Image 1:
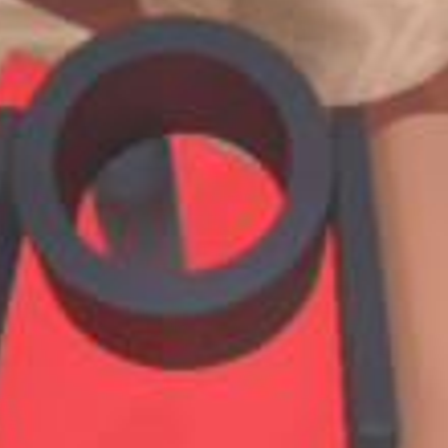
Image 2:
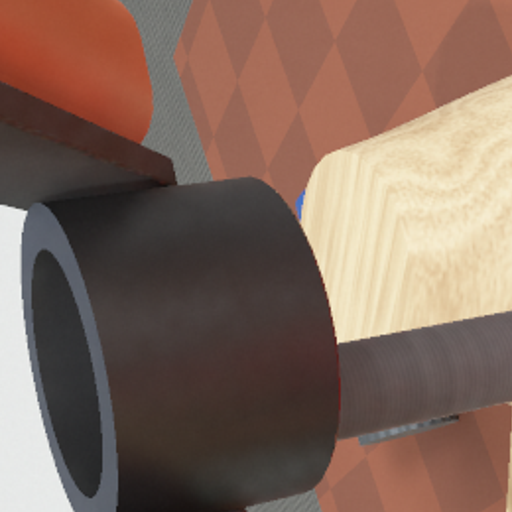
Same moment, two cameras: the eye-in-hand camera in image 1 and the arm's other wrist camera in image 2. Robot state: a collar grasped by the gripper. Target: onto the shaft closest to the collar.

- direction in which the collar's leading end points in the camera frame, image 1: [0.00, 0.36, 0.93]
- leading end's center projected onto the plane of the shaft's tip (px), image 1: (182, 232)
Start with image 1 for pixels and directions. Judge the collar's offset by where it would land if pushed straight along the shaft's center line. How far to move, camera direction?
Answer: 8.3 mm away from the camera.
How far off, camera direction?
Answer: 8.3 mm too close to the camera.
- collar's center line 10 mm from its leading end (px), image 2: (143, 360)
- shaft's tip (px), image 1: (125, 149)
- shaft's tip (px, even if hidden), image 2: (252, 409)
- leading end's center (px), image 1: (182, 232)
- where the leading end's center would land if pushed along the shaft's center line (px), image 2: (272, 336)
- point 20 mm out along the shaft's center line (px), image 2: (4, 461)
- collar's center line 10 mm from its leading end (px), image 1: (175, 187)
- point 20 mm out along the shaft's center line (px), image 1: (103, 43)
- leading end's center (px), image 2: (270, 336)
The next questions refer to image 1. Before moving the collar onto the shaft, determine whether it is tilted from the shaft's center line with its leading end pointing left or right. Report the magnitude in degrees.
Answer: 0°
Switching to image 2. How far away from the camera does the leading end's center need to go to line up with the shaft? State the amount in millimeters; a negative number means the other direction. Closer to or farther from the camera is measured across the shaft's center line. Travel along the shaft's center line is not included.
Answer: 7.3
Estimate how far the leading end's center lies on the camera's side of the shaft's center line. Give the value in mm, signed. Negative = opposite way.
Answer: 7.3
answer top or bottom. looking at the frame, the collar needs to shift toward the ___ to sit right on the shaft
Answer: bottom
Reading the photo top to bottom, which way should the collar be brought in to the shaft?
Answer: Toward the bottom
